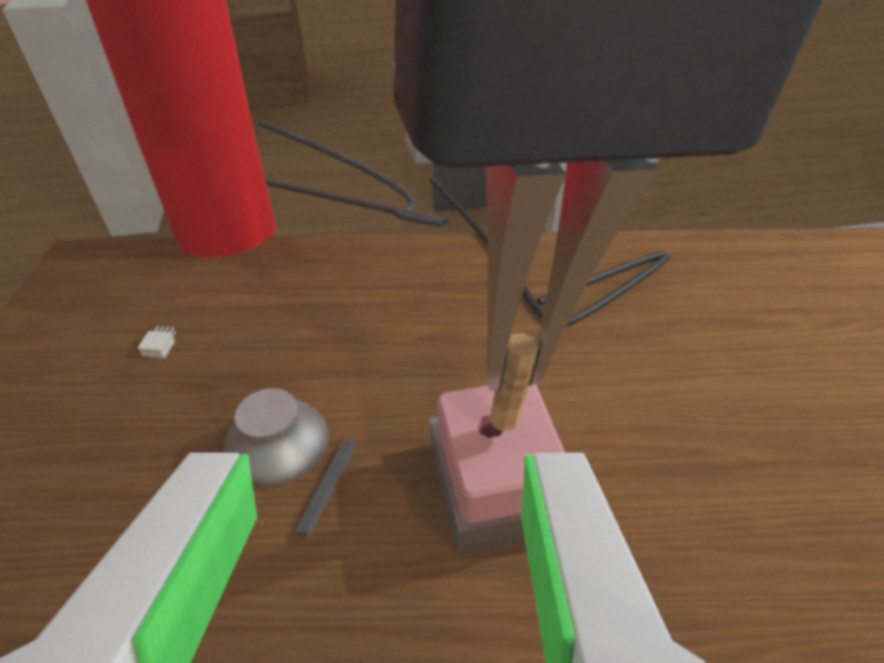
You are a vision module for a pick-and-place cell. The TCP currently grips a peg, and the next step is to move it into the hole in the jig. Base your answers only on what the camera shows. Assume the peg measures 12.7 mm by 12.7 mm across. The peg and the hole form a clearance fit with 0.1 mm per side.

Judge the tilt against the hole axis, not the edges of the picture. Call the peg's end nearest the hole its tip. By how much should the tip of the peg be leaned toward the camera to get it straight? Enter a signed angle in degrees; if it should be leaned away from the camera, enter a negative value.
-2°
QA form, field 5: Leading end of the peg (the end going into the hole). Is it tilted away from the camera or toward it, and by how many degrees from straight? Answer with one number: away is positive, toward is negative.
-2°
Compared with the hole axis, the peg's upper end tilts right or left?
Right
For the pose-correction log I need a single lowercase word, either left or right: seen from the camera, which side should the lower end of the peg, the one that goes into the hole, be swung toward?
right
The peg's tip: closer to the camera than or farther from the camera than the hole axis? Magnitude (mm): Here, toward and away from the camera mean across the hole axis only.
Closer, 3 mm
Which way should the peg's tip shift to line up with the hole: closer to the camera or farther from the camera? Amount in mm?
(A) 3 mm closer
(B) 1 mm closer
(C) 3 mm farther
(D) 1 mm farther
C
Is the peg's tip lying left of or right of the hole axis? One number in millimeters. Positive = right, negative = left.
+6
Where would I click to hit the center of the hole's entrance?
(490, 426)
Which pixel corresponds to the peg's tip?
(504, 419)
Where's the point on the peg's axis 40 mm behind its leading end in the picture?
(518, 359)
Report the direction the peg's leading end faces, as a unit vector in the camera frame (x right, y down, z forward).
[-0.08, 0.72, 0.69]
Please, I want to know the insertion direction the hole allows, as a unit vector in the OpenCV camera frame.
[0.01, 0.71, 0.70]
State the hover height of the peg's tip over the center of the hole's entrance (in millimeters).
10 mm
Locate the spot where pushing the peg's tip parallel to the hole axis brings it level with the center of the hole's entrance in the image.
(502, 433)
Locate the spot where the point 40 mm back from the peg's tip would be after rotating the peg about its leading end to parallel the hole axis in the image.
(509, 360)
